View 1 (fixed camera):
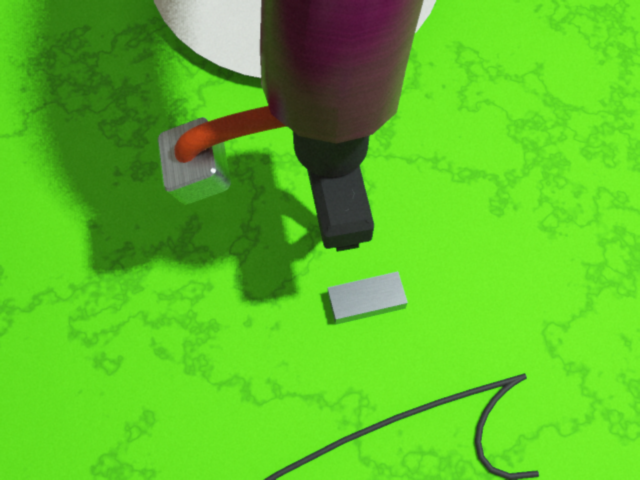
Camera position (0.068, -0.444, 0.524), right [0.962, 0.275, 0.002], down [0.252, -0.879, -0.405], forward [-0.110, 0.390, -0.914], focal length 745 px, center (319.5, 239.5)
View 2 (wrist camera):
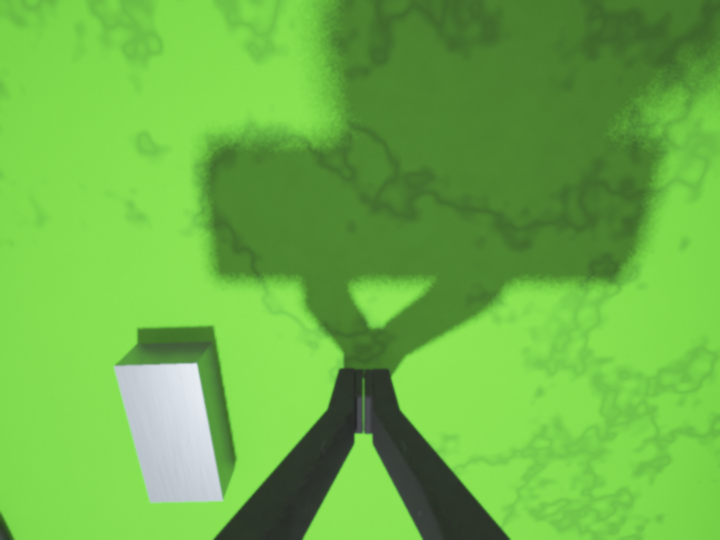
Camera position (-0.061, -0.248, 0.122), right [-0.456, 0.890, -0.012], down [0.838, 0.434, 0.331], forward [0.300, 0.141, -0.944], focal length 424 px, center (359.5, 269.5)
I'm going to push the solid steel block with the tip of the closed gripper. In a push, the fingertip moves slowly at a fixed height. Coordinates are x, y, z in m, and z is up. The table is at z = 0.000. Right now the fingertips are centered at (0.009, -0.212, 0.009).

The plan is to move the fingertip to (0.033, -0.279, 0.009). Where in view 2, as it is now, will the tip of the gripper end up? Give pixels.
(138, 358)

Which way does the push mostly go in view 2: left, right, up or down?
left

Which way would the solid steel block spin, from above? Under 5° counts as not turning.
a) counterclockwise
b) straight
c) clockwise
a
